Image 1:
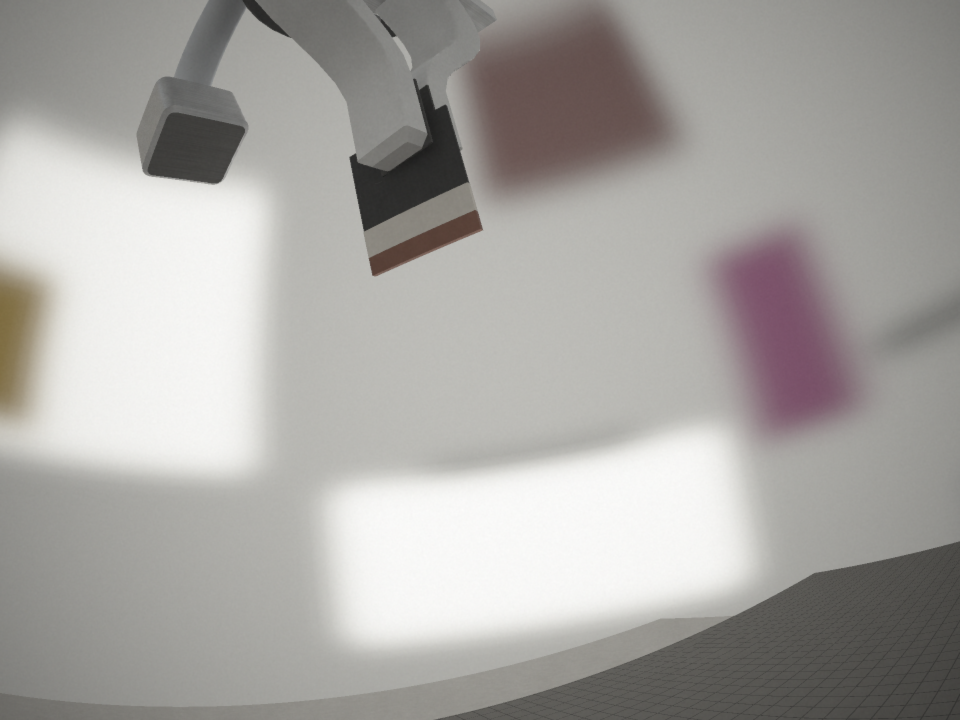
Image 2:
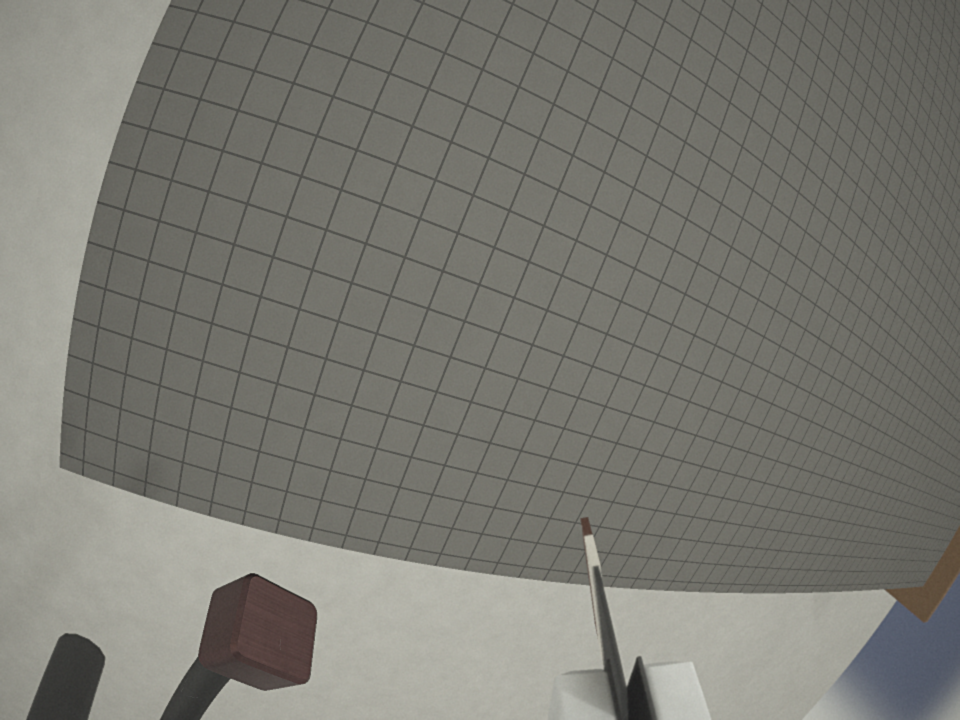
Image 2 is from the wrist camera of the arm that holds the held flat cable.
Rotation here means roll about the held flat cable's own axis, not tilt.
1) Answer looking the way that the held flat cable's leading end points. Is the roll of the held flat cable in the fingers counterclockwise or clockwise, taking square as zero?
counterclockwise

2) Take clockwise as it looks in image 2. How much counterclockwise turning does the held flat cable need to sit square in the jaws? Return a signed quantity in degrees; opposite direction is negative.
-12
